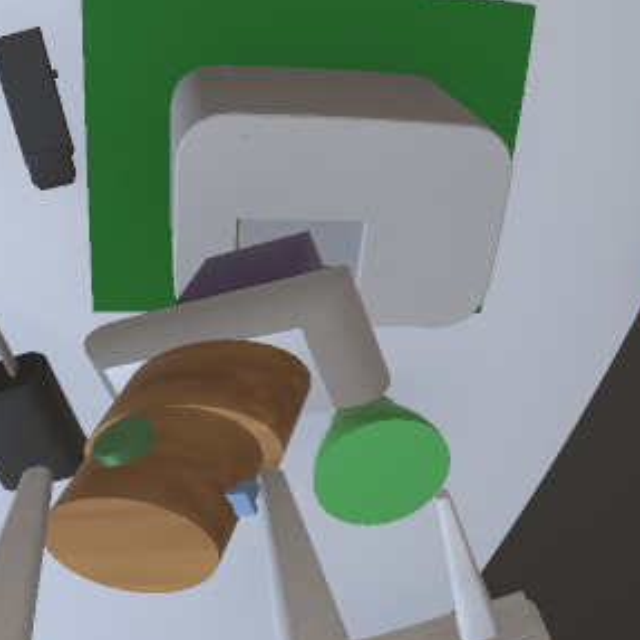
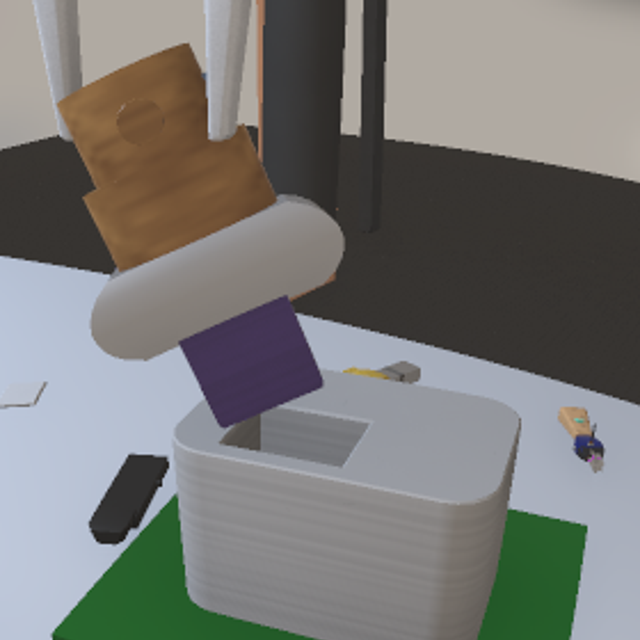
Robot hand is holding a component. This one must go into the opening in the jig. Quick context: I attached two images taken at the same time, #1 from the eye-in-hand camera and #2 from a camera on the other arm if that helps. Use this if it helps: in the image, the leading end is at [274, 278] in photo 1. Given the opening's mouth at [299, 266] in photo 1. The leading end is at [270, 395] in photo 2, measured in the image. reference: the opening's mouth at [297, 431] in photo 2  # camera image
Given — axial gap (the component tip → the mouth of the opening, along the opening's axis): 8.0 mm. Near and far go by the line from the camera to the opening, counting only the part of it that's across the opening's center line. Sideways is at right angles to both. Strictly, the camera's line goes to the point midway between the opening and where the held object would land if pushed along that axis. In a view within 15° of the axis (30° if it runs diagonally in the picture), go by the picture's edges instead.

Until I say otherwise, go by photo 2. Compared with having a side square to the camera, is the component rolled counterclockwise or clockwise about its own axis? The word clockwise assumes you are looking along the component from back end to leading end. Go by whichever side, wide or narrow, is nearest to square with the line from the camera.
clockwise
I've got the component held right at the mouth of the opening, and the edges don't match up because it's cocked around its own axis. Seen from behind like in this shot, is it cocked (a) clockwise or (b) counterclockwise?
b
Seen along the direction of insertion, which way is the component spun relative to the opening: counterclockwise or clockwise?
It's spun counterclockwise.
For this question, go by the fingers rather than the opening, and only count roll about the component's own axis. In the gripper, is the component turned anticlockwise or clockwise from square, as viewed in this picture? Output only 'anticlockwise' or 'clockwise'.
anticlockwise
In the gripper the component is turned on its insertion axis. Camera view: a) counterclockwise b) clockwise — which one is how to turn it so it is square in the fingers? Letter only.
b
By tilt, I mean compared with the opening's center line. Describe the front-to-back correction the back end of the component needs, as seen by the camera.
Leaning toward the camera
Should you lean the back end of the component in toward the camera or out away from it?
toward
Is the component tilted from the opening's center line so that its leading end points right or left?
right
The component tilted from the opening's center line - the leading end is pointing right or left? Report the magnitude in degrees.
22 deg right
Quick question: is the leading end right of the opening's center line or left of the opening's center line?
left
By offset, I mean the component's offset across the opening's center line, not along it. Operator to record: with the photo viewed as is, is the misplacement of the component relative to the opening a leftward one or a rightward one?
Leftward
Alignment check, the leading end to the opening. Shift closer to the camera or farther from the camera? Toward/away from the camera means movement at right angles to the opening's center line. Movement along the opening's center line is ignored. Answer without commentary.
closer
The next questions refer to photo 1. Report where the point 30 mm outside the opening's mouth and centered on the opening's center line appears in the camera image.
[322, 333]
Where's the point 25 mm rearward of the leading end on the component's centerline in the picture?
[241, 338]
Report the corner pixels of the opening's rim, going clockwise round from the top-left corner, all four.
[240, 221], [364, 223], [353, 308], [235, 307]
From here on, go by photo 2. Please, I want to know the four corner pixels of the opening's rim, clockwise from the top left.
[259, 401], [370, 421], [341, 465], [221, 442]
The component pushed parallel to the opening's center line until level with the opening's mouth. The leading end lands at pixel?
[271, 424]
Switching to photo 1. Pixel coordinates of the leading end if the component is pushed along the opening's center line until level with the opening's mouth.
[269, 262]
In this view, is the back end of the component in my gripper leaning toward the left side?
Yes
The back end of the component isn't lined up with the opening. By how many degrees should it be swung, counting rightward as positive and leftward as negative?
+22°
